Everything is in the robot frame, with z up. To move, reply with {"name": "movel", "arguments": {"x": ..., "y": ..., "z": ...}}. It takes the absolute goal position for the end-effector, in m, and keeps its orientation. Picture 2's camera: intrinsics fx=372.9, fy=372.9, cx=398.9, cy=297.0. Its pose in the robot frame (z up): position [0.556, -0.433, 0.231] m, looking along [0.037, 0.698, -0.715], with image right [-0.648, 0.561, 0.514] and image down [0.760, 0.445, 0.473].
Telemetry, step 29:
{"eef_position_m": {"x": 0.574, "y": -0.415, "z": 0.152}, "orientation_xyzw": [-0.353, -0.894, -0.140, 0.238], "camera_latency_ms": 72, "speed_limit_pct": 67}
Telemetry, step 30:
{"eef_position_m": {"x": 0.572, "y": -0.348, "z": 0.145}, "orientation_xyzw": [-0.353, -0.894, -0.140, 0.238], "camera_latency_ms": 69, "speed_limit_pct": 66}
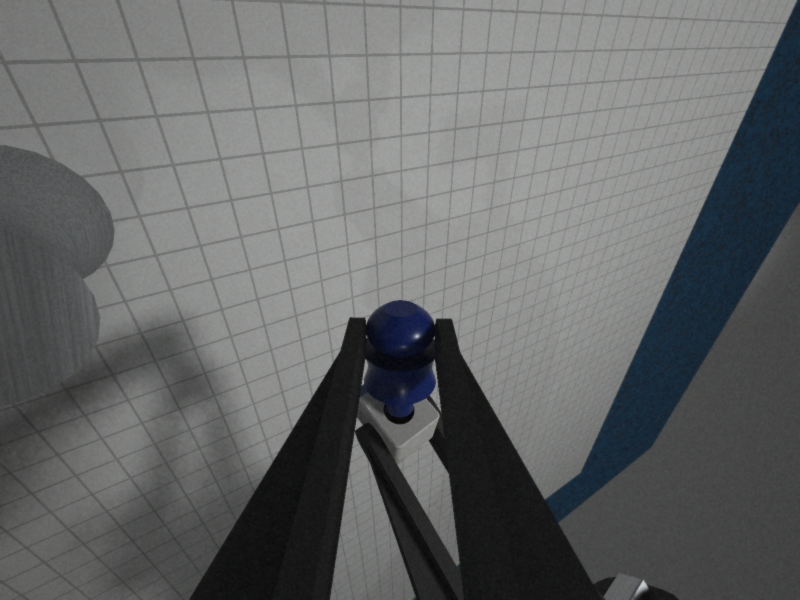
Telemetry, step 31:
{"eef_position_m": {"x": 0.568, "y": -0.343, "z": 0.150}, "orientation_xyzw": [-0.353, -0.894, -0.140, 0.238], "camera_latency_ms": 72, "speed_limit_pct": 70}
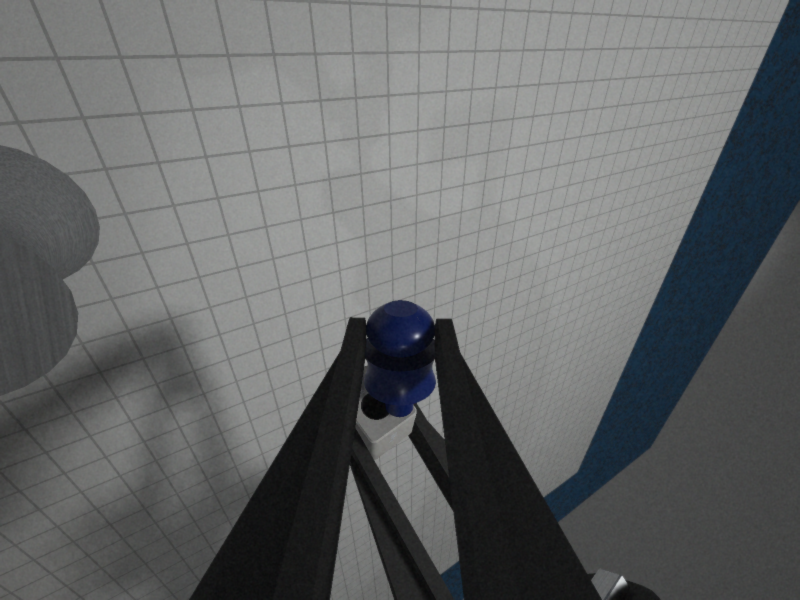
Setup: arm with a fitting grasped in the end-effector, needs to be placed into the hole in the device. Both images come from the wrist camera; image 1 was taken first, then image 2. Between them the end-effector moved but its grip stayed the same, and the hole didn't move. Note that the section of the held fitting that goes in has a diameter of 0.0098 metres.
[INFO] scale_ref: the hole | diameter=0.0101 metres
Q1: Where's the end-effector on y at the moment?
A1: -0.343 m

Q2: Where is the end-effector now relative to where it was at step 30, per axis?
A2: {"x": -0.004, "y": 0.005, "z": 0.005}
